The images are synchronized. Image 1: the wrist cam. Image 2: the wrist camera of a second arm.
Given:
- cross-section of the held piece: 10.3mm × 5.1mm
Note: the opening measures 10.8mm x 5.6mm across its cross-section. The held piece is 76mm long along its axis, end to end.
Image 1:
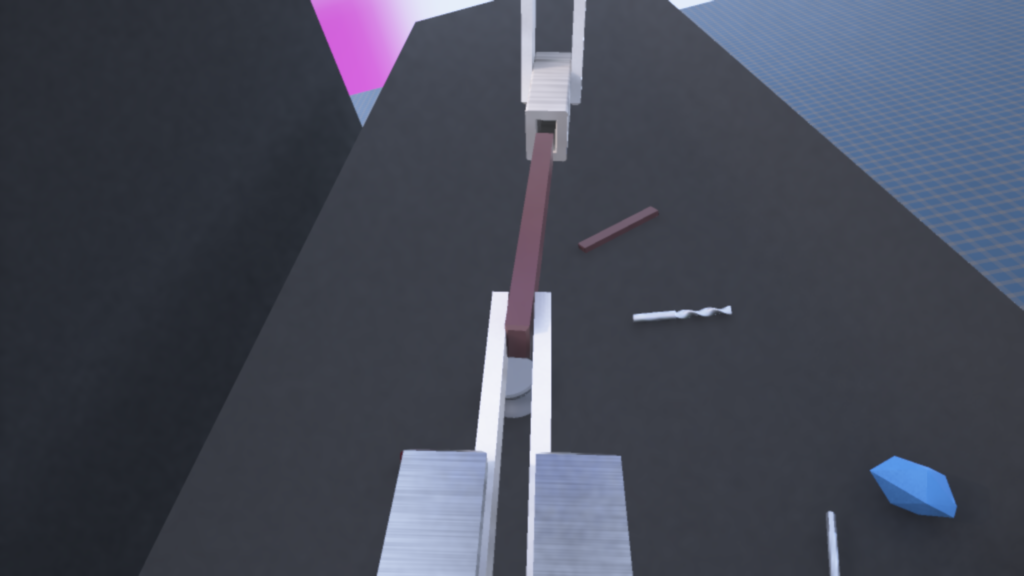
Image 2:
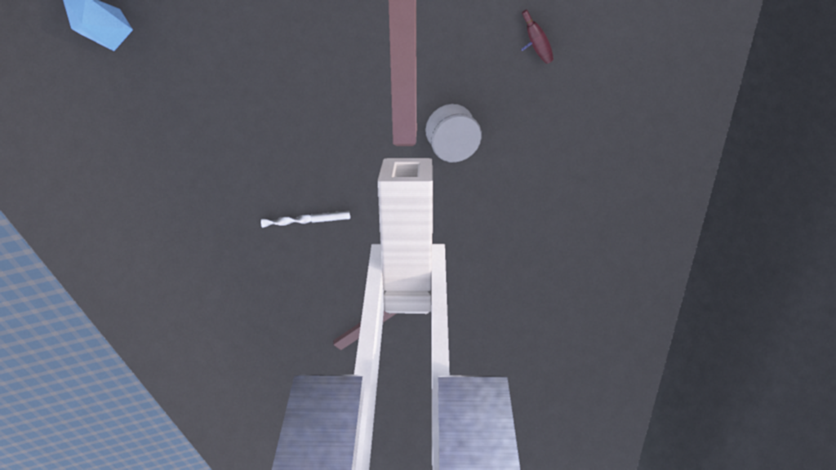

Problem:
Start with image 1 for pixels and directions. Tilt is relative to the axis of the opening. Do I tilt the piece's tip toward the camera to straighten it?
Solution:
Yes.
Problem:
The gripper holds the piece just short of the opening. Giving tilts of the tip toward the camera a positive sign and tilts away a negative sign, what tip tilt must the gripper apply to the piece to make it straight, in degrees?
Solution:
+3°
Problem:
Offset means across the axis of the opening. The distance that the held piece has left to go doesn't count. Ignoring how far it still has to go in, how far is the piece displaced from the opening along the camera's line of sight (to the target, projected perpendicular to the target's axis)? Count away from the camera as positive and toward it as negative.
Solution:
-1.5 mm
